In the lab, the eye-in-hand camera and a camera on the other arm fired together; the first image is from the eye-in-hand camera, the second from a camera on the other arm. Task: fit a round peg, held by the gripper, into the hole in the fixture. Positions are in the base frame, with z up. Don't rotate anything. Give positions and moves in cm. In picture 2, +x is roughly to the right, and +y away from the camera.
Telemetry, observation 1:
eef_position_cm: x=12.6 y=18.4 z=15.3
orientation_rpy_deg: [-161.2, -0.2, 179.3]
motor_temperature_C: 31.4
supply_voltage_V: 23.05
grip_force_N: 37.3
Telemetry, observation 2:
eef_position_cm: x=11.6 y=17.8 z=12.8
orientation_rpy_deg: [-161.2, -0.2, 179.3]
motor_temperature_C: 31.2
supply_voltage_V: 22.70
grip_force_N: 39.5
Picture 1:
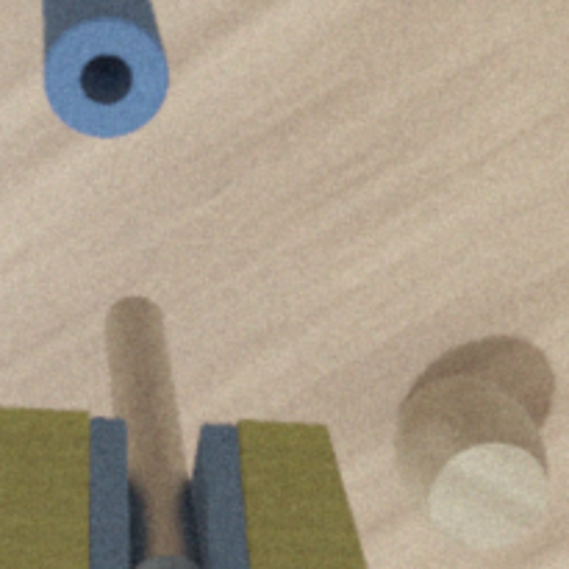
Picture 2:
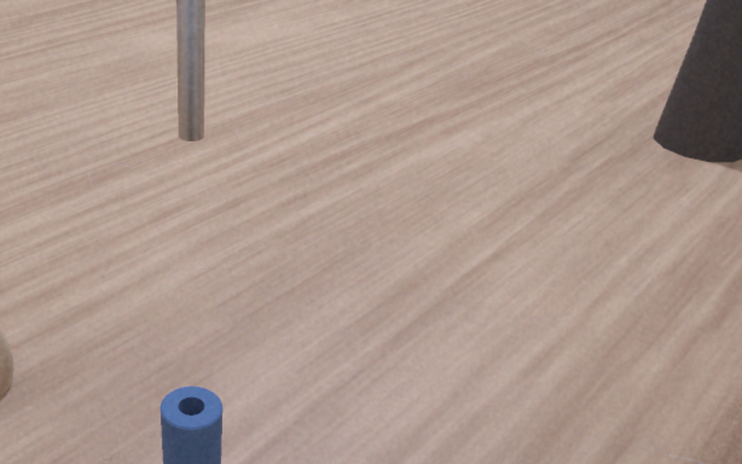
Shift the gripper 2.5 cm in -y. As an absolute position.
x=11.6 y=15.3 z=12.8
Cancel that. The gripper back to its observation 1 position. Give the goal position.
x=12.6 y=18.4 z=15.3
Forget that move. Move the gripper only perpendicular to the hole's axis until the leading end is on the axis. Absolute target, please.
x=11.6 y=17.8 z=12.8
